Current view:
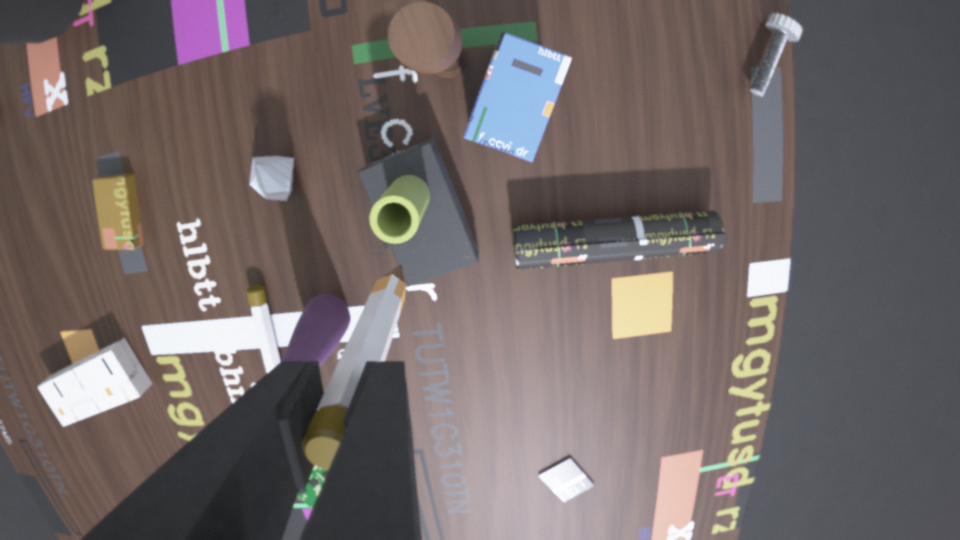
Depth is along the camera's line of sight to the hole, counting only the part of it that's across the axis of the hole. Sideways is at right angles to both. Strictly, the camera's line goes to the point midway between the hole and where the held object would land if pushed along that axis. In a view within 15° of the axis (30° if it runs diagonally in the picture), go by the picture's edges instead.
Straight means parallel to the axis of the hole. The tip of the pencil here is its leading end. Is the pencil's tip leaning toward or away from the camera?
It's leaning toward the camera.
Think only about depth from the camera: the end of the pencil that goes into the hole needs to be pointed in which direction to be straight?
Away from the camera
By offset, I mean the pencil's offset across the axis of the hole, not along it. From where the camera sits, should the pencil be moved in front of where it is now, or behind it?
in front
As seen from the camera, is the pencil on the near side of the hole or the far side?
far
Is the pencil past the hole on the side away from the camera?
Yes
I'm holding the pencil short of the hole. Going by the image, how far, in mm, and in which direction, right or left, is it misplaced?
10.0 mm, right
